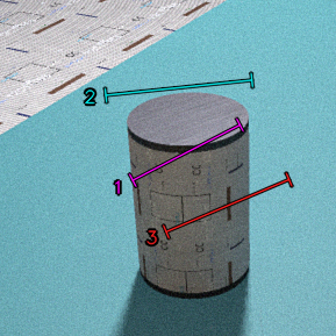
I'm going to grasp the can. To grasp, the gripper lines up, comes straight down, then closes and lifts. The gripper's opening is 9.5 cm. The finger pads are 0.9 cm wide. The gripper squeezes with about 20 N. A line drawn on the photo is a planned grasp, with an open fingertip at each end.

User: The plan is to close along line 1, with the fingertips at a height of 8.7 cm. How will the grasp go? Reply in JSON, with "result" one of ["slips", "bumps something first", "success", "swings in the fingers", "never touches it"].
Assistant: {"result": "success"}
